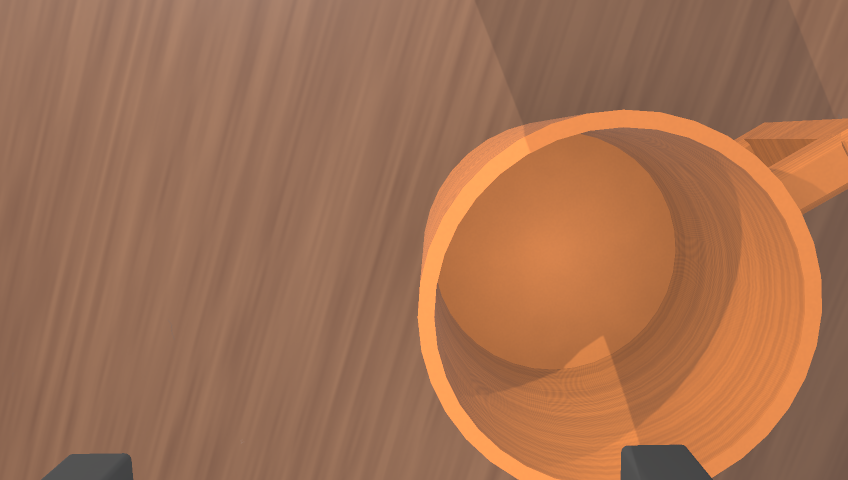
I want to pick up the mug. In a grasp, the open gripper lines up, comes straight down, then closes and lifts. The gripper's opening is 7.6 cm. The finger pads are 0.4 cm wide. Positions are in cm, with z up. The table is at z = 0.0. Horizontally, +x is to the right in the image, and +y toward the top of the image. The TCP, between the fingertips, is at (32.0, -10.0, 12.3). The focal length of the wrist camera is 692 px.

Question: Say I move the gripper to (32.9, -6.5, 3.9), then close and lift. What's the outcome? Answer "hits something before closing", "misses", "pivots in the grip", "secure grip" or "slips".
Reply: secure grip

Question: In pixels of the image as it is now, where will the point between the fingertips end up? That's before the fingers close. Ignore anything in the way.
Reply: (431, 199)
